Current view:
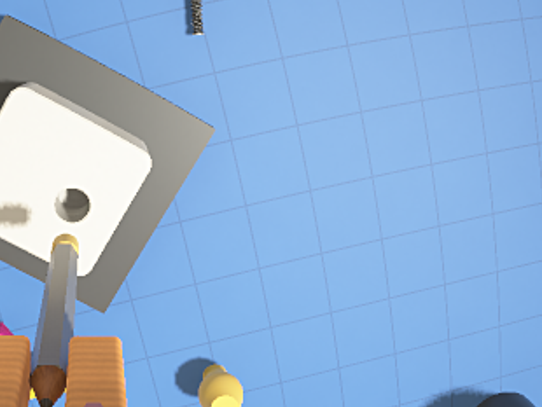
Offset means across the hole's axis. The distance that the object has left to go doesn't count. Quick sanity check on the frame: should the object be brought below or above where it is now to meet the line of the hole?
Above
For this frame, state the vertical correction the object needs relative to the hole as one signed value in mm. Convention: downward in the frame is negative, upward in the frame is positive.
+3.7 mm
